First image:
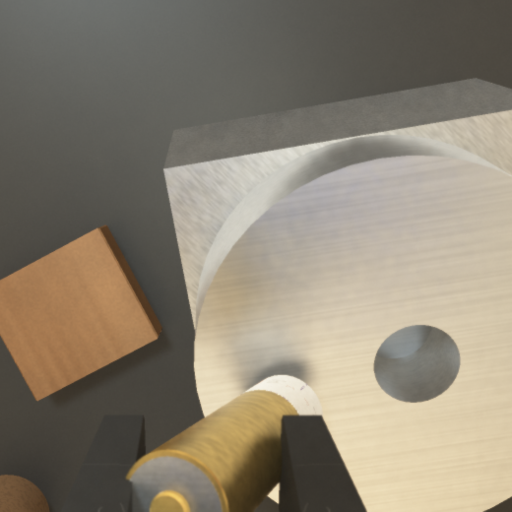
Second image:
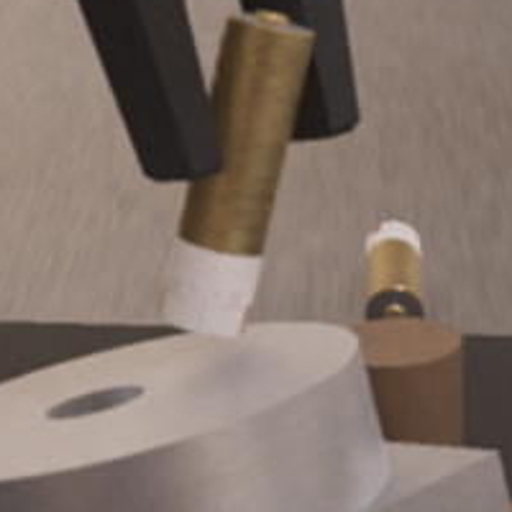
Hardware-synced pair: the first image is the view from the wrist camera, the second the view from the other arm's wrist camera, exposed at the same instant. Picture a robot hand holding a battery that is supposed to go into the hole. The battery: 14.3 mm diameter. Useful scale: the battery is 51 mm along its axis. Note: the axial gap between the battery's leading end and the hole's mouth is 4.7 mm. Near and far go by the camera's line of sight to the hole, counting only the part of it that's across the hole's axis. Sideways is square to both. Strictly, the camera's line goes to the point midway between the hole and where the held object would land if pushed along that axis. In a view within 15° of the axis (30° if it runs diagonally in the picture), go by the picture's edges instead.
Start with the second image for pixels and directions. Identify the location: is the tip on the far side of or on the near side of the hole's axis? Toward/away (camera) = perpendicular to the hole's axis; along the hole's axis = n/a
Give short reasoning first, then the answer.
The second image: tip at [200, 323], hole at [94, 402]
The first image: tip at [284, 413], hole at [416, 364]
Let g be the gap along the axis, d the offset away from the second image's camera, and s the offset to the right in the second image
s ≈ 19.4 mm
In the second image it looks 7.9 mm out along the axis: 0.98 g + 0.21 d - 0.01 s = 7.9
In the first image it looks -25.0 mm across the axis (right is positive): -0.81 d - 0.58 s = -25.0
Solving: g = 4.6 mm, d = 17.0 mm
So: Far side
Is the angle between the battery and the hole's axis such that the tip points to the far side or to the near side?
Far side
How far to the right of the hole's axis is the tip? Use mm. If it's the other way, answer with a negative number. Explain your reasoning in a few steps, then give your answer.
Tip at [200, 323], hole at [94, 402]
Gap along the axis ≈ 4.7 mm
Pushed straight in, it lands at [208, 350]
Its miss has a component of 123.1 px right
Scale that way ≈ 6.33 px/mm
Offset = 123.1 / 6.33 = 19.4 mm
So: 19.4
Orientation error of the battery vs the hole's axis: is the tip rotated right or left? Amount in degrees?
26 deg left
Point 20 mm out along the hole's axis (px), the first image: [450, 423]
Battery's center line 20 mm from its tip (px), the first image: [250, 443]
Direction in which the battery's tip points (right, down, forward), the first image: [0.36, 0.00, 0.93]
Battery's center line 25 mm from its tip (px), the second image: [235, 175]
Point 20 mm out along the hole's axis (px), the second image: [61, 277]
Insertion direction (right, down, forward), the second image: [0.25, 0.96, 0.09]
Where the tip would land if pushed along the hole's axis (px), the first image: [282, 400]
